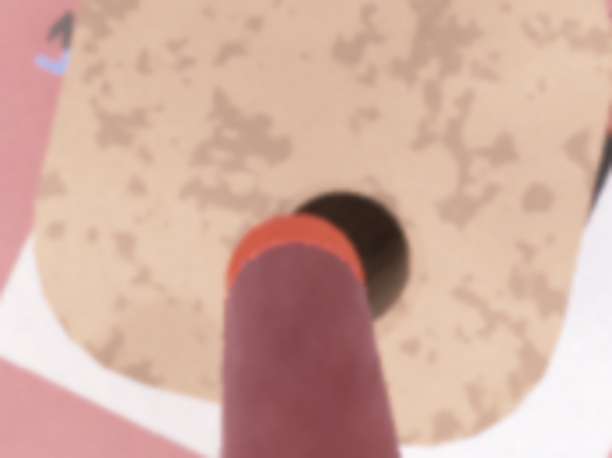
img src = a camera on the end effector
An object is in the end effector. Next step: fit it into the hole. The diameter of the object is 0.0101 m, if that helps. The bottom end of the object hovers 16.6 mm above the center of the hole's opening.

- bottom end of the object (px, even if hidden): (293, 280)
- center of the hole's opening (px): (342, 262)
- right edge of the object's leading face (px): (348, 280)
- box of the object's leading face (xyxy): [239, 225, 347, 335]
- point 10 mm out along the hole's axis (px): (342, 291)
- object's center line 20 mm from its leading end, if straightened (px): (285, 351)
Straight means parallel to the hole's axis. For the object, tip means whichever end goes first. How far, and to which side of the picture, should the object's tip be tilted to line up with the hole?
3° to the right
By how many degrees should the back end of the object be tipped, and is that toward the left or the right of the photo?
3°, toward the left.
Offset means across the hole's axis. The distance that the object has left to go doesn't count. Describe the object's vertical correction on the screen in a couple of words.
Move it down
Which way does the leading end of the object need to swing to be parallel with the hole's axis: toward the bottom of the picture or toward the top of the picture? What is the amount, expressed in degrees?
0 degrees
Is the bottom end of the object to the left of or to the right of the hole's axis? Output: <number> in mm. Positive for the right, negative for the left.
-4
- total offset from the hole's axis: 4 mm
